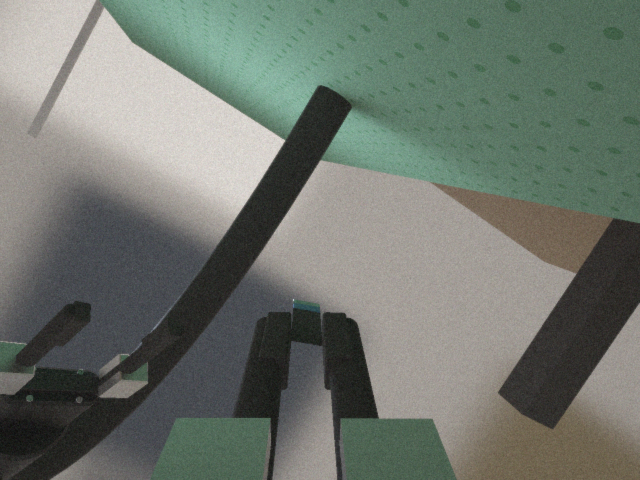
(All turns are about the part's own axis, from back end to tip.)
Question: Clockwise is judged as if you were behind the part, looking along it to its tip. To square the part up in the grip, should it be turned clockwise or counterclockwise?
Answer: counterclockwise

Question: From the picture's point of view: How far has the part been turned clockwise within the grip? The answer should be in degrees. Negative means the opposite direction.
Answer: 10.6

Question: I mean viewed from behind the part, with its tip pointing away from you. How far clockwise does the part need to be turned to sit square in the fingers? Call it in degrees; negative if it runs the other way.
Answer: -10.6
